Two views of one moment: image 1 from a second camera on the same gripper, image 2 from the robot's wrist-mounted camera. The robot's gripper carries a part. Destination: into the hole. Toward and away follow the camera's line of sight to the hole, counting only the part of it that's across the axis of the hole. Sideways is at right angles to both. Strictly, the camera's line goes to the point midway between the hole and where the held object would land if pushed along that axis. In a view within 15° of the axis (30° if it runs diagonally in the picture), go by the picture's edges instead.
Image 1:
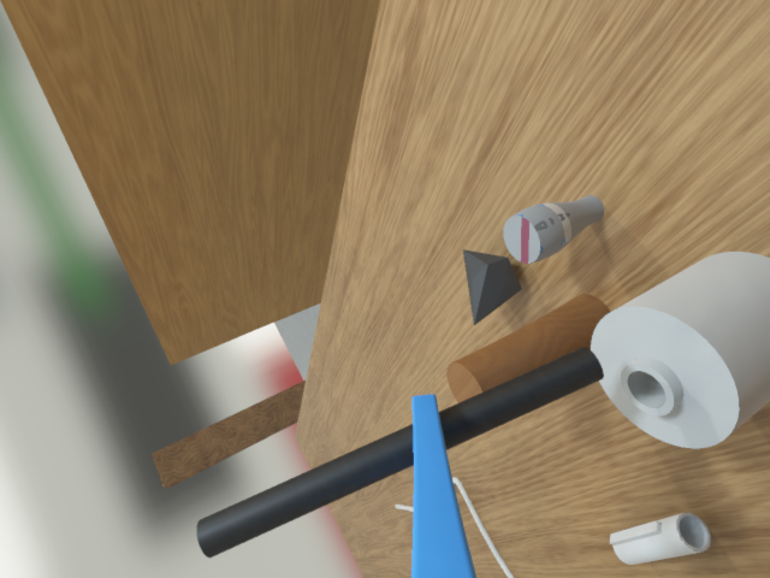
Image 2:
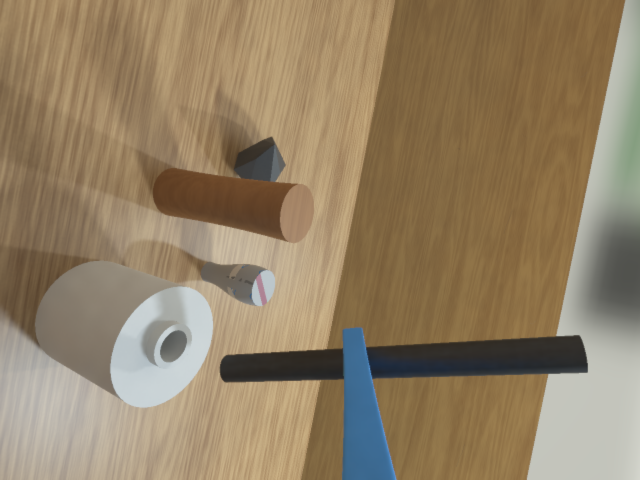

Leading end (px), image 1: (592, 362)
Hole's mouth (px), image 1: (645, 389)
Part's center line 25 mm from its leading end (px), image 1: (509, 400)
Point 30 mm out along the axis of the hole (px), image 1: (573, 440)
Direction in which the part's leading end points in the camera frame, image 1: [0.92, -0.40, 0.06]
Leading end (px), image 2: (227, 368)
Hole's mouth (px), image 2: (173, 346)
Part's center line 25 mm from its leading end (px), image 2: (288, 366)
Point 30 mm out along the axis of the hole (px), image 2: (237, 374)
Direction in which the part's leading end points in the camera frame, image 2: [-0.92, 0.15, 0.36]
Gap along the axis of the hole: 14 mm
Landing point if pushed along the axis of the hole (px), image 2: (199, 356)
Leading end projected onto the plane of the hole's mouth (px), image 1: (626, 341)
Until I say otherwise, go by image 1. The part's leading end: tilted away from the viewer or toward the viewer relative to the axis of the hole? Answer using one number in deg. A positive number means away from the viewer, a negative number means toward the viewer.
-19
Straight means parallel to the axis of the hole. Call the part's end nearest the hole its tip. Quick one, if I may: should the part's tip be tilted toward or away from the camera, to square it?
Away
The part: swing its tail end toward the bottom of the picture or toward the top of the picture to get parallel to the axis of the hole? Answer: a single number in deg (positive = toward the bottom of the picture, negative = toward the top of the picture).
8
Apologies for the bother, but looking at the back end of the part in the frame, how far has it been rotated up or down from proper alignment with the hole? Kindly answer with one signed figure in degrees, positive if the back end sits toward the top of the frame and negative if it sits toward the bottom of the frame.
+8°
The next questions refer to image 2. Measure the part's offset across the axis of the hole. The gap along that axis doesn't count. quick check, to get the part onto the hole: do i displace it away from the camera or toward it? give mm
toward the camera, 15 mm
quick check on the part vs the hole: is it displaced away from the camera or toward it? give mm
away from the camera, 15 mm
